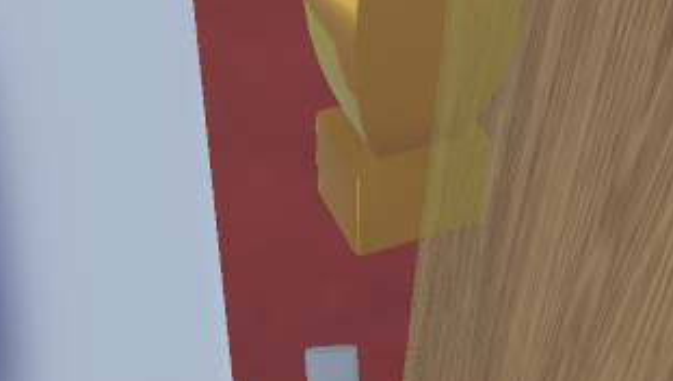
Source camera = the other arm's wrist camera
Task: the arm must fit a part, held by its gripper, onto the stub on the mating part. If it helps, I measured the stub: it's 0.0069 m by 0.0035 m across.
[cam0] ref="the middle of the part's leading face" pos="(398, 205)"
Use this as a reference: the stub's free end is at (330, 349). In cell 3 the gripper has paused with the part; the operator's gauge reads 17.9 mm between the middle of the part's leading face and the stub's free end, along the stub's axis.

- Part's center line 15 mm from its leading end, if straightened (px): (393, 78)

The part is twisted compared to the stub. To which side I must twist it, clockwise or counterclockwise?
Clockwise
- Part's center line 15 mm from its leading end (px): (404, 101)

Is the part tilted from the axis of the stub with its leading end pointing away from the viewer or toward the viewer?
Away

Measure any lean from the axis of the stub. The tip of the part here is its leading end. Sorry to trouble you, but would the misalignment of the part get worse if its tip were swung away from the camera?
Yes
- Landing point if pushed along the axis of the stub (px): (403, 343)

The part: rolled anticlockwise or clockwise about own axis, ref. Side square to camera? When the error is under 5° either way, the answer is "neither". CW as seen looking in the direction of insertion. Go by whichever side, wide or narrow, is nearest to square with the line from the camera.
Anticlockwise

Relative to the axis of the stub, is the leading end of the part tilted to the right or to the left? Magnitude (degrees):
3° left

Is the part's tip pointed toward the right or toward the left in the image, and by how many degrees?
Toward the left, 3°
